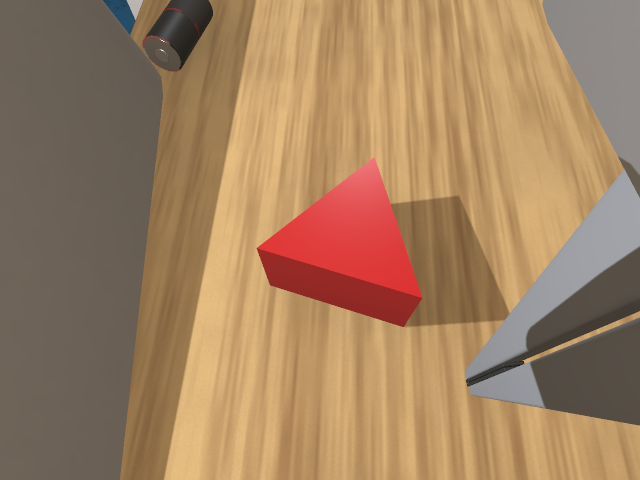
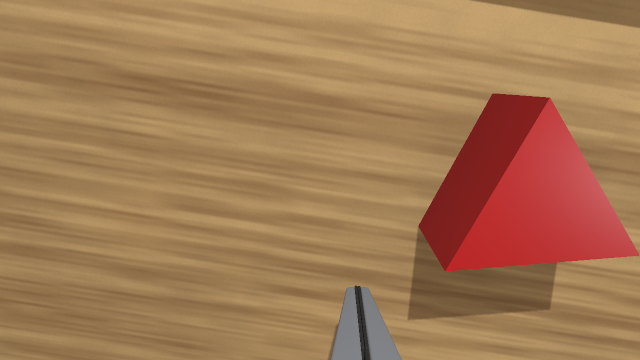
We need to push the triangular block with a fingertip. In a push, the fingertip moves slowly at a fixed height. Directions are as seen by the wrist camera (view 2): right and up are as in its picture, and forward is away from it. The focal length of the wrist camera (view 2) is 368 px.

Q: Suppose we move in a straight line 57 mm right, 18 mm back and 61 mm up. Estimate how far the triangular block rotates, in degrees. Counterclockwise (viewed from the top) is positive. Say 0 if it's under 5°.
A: -13
